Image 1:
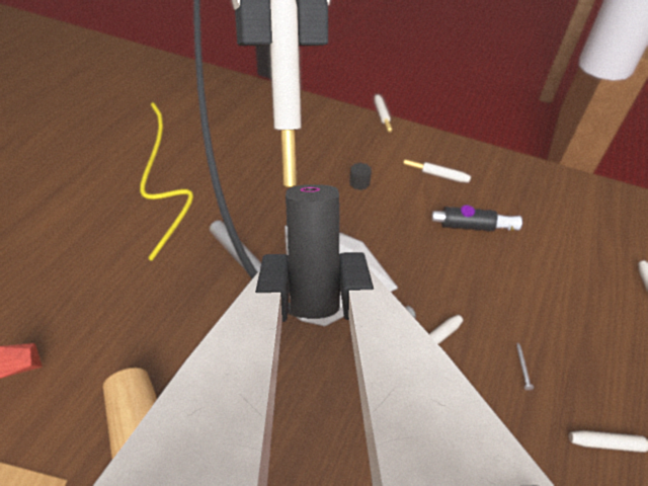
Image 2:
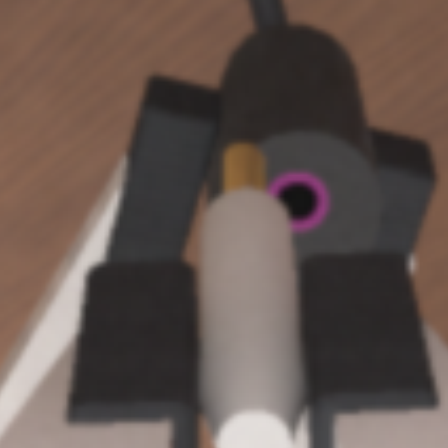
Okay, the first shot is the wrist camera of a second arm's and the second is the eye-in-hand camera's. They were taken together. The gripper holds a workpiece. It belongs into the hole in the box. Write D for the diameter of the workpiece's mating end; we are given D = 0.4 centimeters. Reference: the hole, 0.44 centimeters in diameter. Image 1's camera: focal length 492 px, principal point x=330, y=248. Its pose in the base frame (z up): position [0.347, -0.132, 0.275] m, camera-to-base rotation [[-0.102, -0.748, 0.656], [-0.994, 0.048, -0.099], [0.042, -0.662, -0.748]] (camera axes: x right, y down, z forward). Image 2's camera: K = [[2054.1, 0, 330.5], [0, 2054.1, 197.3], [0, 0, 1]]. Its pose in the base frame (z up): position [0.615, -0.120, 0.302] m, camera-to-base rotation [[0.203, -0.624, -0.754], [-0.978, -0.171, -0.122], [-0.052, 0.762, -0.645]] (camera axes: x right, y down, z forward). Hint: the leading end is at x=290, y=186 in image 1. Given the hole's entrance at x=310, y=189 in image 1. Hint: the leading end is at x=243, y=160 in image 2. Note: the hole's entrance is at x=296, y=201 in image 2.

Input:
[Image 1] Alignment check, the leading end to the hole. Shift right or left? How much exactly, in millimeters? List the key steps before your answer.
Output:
Leading end at x=290, y=186, hole at x=310, y=189
Gap along the axis ≈ 0.5 mm
Pushed straight in, it lands at x=290, y=187
Its miss has a component of 19.7 px left
Scale that way ≈ 3.2 px/mm
Offset = 19.7 / 3.2 = 6.2 mm
Answer: right, 6.2 mm
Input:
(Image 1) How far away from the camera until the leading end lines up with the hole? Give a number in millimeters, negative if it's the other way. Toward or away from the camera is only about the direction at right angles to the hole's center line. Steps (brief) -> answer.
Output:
Image 1: leading end at x=290, y=186, hole at x=310, y=189
Image 2: leading end at x=243, y=160, hole at x=296, y=201
Let g be the gap along the axis, d the offset away from image 1's camera, and s the offset to the right in image 1
s ≈ -6.2 mm
In image 1 it looks 1.2 mm out along the axis: 0.98 g + 0.22 d = 1.2
In image 2 it looks -4.5 mm out along the axis: 0.37 g - 0.88 d + 0.31 s = -4.5
Solving: g = 0.5 mm, d = 3.1 mm
Answer: -3.1
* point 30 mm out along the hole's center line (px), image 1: x=307, y=87
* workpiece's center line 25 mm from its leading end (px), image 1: x=286, y=103
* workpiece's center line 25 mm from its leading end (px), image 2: x=247, y=261
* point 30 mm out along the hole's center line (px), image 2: x=310, y=330
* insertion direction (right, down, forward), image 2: [-0.05, -0.36, 0.93]
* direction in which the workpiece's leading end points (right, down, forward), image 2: [-0.05, -0.36, 0.93]
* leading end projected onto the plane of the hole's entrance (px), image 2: x=243, y=158
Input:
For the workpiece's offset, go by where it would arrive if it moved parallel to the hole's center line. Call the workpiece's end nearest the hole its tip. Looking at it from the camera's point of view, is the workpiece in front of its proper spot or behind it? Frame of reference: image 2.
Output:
front
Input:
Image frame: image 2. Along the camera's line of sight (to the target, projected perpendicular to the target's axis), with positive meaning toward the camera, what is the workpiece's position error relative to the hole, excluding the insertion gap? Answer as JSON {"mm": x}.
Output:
{"mm": 4.9}
